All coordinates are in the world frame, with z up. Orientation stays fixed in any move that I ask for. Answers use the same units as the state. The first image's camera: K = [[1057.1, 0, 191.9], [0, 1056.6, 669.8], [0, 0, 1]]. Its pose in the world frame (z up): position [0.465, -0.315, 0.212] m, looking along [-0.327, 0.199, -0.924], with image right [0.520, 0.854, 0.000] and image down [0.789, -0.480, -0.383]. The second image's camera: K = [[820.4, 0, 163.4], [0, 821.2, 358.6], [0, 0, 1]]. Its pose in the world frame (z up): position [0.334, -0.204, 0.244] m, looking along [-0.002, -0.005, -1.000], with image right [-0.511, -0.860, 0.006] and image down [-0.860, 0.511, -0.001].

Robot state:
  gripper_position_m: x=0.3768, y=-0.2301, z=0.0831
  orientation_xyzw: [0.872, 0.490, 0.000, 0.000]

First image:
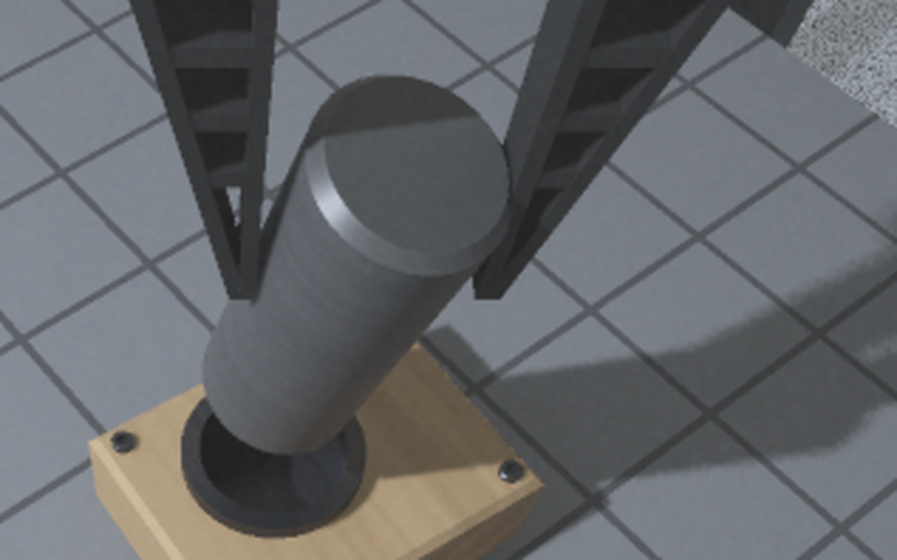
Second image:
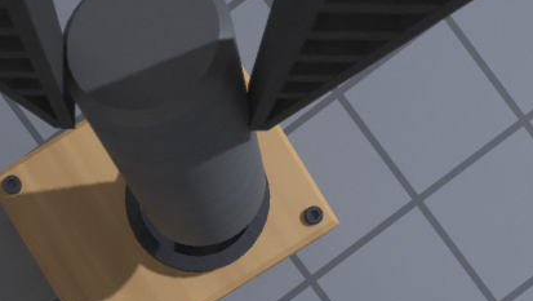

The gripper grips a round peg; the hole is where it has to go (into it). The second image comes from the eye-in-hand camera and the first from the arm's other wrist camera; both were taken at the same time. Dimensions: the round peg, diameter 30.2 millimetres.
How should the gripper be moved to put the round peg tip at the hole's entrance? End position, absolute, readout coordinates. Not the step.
x=0.3785, y=-0.2303, z=0.0643

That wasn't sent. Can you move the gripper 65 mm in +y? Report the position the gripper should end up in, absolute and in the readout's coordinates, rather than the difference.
x=0.3768, y=-0.1651, z=0.0831
